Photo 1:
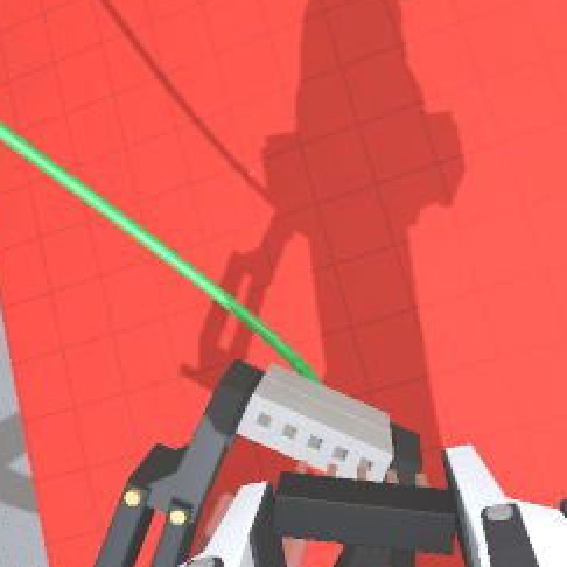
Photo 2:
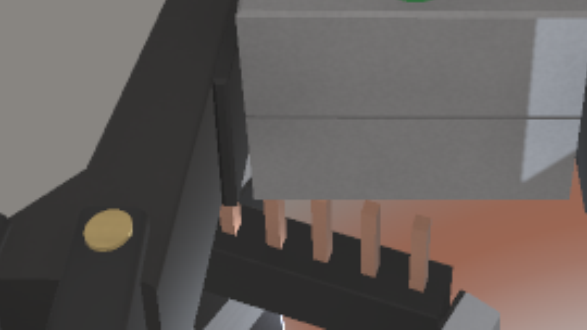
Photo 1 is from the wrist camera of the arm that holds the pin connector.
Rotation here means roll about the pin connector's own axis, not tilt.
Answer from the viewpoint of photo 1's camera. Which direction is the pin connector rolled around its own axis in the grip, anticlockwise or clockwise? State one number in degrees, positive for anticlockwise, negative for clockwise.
-17
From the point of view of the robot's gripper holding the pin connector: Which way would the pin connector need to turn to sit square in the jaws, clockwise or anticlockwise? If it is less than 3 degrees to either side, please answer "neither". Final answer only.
Anticlockwise
